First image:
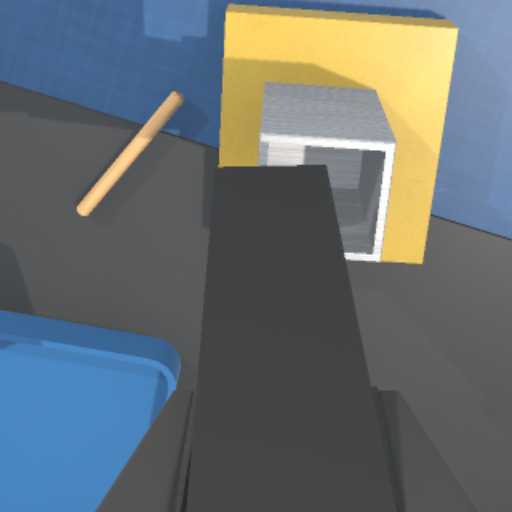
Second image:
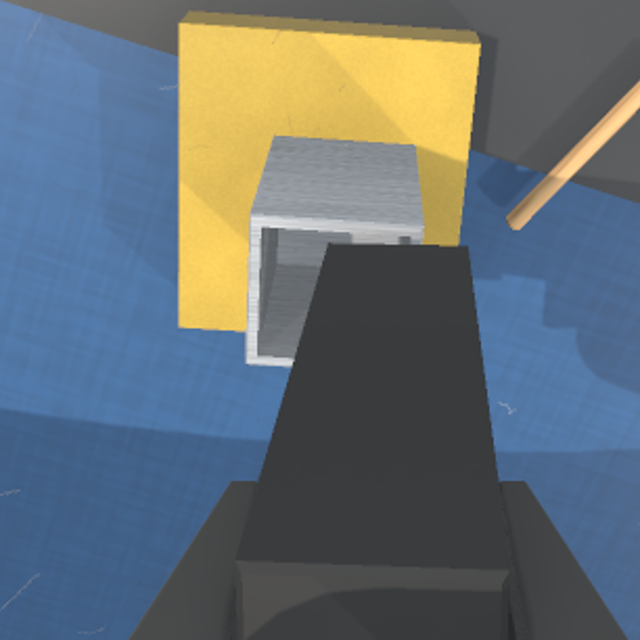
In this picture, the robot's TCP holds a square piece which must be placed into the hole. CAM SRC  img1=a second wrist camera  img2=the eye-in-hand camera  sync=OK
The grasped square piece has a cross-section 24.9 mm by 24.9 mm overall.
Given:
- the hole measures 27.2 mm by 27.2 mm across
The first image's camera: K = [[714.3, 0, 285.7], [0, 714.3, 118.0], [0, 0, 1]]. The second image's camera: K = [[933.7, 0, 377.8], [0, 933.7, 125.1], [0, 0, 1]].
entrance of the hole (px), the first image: (322, 200)
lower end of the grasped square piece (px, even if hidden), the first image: (271, 210)
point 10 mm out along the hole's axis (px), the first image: (324, 220)
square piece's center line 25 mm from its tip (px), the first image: (274, 280)
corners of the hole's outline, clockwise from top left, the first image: (268, 143), (386, 151), (372, 254), (261, 247)
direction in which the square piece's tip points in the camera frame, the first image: [-0.05, -0.44, 0.90]
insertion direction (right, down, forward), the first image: [0.00, -0.33, 0.94]
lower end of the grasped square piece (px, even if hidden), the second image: (397, 307)
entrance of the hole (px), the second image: (332, 297)
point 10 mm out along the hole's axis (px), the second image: (329, 326)
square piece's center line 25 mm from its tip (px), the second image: (392, 374)
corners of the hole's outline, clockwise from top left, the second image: (261, 226), (411, 236), (399, 365), (256, 356)
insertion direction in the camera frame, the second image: [0.00, -0.33, 0.94]
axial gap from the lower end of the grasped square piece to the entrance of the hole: 4.5 mm
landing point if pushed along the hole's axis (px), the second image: (397, 295)
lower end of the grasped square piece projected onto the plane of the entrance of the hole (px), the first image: (271, 202)
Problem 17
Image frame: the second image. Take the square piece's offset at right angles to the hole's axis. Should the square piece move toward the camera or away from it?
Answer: away
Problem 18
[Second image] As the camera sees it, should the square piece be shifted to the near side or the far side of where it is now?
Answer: the far side
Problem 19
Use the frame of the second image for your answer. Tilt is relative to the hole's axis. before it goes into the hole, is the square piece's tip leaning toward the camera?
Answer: no
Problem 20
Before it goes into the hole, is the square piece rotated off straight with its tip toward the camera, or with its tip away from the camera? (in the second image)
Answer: It's rotated with its tip away from the camera.
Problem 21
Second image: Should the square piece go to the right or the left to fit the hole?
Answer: It should go to the left.
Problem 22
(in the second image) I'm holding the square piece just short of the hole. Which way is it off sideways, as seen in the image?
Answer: Right.
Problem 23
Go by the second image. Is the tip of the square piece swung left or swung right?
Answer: It's swung right.
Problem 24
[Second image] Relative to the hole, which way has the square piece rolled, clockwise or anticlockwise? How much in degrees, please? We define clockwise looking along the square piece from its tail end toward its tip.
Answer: anticlockwise, 4°
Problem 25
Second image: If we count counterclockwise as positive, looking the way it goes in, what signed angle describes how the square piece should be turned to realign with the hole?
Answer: -4°
